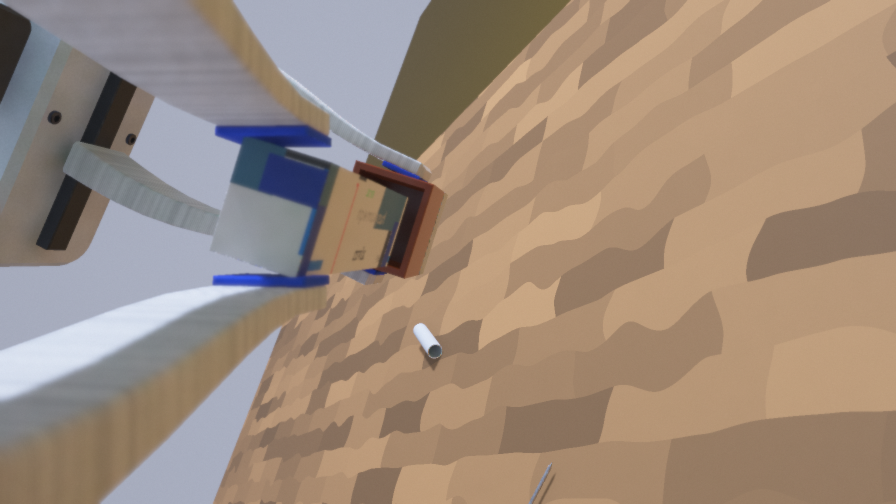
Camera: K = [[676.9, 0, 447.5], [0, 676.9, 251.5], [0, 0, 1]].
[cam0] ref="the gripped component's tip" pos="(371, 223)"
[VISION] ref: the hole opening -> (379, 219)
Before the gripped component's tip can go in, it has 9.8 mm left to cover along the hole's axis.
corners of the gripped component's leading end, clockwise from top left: (356, 181), (408, 197), (386, 266), (335, 249)
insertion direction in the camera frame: [0.10, -0.01, 0.99]
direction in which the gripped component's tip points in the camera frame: [0.10, -0.01, 0.99]
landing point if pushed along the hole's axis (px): (377, 224)
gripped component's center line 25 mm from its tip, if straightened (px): (351, 220)
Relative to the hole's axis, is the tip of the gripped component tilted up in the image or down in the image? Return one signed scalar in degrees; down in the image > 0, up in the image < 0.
0
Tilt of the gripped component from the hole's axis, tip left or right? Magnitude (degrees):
0°
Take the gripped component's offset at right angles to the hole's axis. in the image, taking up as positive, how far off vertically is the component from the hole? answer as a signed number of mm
-2 mm
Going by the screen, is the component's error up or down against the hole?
The error is down on the screen.
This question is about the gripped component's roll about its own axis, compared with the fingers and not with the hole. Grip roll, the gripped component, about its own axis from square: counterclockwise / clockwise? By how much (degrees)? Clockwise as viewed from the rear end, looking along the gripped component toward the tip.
17° clockwise
